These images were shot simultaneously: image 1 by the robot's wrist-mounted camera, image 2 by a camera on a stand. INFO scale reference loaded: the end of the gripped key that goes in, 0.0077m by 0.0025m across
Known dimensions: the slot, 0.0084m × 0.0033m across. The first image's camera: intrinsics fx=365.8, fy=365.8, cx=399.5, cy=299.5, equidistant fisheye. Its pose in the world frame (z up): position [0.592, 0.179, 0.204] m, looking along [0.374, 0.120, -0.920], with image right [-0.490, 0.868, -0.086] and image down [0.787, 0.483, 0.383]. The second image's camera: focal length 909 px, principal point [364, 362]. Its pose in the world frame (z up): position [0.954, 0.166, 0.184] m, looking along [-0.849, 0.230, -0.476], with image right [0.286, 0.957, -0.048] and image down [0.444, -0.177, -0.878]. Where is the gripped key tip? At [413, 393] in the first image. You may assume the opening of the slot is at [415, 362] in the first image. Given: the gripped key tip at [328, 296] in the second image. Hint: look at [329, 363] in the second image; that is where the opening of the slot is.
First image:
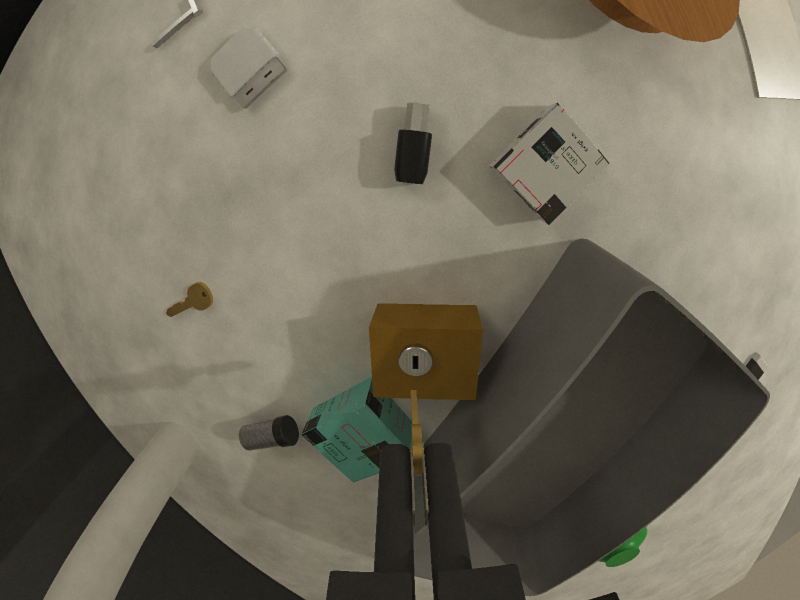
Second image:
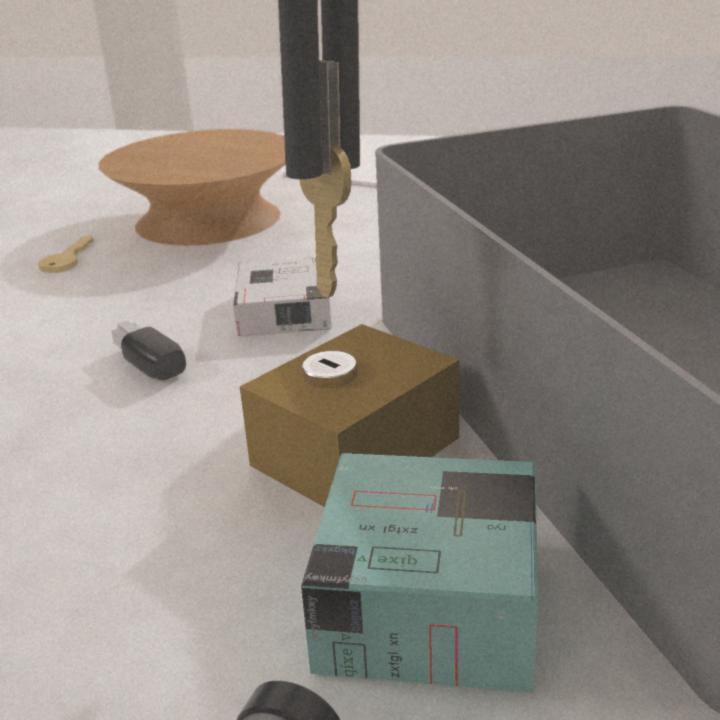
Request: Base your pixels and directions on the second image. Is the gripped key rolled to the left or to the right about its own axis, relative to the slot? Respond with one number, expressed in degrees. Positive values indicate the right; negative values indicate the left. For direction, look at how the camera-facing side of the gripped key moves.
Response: 0
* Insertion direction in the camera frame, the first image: [0.09, -0.38, 0.92]
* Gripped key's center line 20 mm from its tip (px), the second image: [326, 236]

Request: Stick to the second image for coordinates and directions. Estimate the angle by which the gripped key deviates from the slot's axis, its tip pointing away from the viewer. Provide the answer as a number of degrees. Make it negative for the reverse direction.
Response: -5
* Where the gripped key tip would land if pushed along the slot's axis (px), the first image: [415, 364]

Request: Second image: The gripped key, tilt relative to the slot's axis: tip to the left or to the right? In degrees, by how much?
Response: 2° left

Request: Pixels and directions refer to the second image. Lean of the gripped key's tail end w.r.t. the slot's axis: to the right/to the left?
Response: Right
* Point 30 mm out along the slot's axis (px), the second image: [323, 282]
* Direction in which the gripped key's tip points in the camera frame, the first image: [0.00, -0.35, 0.94]
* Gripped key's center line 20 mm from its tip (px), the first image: [414, 419]
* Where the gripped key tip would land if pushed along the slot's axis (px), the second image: [333, 364]
